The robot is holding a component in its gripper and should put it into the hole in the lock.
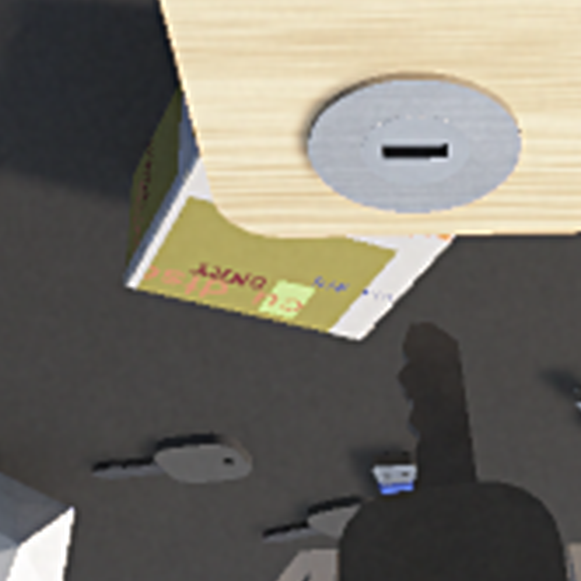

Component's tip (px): [420, 328]
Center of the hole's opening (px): [415, 151]
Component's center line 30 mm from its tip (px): [450, 564]
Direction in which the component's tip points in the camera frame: [-0.11, -0.91, 0.39]
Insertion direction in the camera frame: [-0.02, -0.92, 0.40]
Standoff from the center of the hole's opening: 28 mm
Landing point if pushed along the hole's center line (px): [416, 135]
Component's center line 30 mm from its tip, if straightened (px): [426, 565]
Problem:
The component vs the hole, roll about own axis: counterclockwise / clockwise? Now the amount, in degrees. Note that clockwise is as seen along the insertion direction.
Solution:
0°
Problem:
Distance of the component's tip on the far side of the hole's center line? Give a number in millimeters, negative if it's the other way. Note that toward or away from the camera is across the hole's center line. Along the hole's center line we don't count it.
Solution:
-3
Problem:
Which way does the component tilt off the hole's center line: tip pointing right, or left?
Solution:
Left
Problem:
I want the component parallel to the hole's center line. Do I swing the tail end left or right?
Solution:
Left
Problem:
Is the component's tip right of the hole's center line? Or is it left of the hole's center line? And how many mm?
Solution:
0 mm
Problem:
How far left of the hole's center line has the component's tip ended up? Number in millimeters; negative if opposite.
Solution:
0
